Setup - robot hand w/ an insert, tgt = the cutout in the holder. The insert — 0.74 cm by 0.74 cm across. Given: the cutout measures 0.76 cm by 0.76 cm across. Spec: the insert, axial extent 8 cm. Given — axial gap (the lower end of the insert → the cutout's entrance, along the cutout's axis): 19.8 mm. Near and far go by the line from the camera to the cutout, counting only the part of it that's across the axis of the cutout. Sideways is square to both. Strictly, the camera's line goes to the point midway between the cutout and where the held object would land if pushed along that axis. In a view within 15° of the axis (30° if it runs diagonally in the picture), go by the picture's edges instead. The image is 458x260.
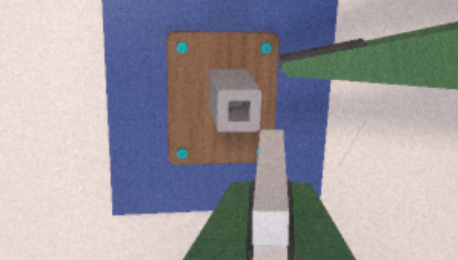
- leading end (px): [271, 141]
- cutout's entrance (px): [239, 111]
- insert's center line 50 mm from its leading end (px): [271, 185]
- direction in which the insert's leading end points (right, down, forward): [0.00, -0.26, 0.97]
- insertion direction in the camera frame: [-0.20, -0.39, 0.90]
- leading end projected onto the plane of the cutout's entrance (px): [260, 121]
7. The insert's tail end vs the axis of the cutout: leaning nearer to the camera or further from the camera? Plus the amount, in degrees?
nearer, 13°
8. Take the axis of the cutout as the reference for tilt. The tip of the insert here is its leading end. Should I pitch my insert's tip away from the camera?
No.
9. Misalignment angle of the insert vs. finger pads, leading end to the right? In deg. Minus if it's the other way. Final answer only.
0
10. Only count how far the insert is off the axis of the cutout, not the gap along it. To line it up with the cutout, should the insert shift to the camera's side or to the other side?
the camera's side
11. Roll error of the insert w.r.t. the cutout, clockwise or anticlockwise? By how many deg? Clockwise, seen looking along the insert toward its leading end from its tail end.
anticlockwise, 1°
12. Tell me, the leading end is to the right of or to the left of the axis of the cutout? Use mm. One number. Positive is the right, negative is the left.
5.1
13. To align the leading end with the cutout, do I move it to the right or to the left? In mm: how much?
left, 5.1 mm
